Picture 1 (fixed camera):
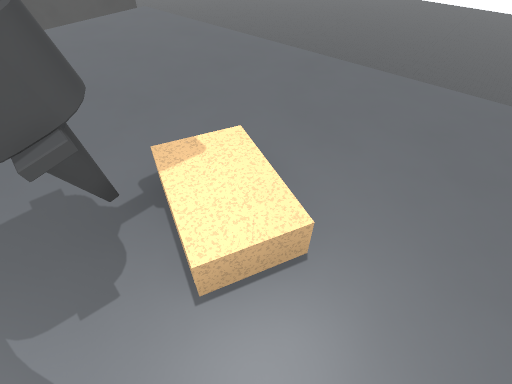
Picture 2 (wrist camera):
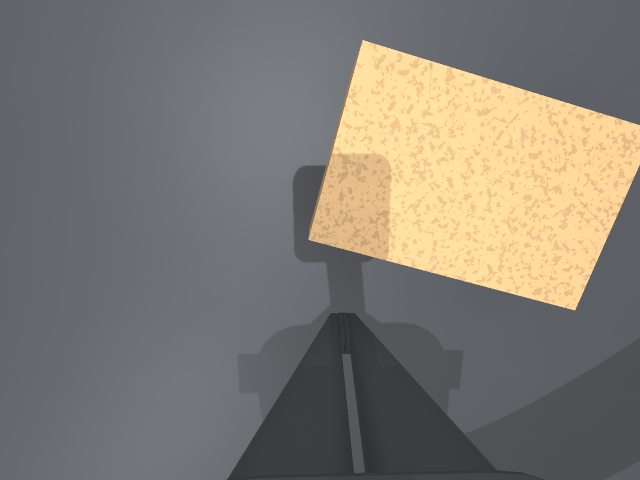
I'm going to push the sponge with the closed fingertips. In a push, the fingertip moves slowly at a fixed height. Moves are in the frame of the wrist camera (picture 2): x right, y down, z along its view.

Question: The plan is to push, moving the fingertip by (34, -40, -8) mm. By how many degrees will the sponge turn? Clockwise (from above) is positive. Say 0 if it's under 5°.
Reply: 0

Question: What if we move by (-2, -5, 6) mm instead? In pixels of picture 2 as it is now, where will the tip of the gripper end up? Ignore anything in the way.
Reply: (337, 302)

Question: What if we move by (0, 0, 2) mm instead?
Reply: (341, 317)
